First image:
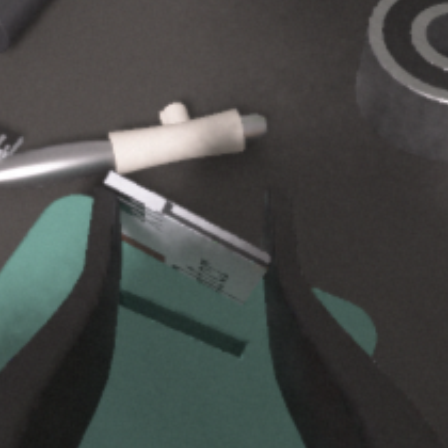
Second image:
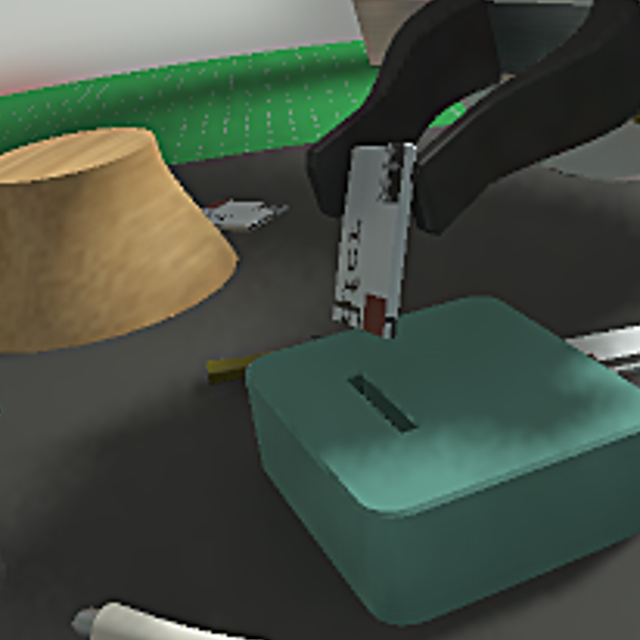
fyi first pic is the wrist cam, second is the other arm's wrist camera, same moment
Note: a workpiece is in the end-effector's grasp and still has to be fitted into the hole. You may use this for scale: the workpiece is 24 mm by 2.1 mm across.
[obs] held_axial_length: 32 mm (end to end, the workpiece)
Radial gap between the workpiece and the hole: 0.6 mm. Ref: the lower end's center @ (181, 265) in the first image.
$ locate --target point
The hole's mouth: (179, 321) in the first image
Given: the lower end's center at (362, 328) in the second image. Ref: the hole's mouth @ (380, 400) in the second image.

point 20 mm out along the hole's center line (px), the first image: (178, 261)
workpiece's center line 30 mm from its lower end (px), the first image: (187, 223)
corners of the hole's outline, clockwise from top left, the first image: (122, 287), (247, 342), (239, 357), (113, 301)
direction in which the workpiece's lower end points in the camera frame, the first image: [-0.04, 0.20, 0.98]
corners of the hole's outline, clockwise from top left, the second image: (345, 376), (361, 372), (418, 425), (402, 431)
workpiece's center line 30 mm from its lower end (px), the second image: (381, 157)
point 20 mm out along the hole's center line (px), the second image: (368, 299)
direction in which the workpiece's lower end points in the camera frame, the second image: [-0.12, 0.97, 0.19]
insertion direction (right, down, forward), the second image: [0.04, 0.86, 0.51]
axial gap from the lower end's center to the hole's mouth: 15 mm
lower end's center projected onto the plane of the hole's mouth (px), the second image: (371, 404)
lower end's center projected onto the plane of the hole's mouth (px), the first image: (182, 310)
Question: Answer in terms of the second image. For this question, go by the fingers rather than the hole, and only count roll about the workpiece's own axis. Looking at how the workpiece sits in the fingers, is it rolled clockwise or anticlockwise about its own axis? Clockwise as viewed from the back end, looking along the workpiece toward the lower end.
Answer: clockwise
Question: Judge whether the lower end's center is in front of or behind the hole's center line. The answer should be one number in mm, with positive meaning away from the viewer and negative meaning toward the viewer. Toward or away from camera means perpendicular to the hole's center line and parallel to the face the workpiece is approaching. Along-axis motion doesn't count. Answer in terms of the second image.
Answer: -1
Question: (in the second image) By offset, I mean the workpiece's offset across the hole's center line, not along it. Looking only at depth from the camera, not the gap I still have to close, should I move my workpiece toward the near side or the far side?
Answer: Toward the far side.
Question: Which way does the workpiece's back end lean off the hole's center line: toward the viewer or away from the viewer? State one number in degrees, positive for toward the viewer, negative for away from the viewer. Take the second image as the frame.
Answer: -18
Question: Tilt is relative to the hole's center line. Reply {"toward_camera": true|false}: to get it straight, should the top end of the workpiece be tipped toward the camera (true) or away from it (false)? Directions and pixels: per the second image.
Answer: {"toward_camera": true}
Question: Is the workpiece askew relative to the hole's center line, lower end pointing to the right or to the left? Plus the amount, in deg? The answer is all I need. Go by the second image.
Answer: left, 13°
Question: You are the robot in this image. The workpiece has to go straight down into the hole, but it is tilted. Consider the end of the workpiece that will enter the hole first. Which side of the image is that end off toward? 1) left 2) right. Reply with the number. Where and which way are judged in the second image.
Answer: 1
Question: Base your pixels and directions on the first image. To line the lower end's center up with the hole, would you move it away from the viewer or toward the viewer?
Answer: toward
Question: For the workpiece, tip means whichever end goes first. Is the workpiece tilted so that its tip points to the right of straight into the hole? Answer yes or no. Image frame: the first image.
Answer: no
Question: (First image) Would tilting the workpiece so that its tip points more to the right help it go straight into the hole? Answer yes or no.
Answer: yes
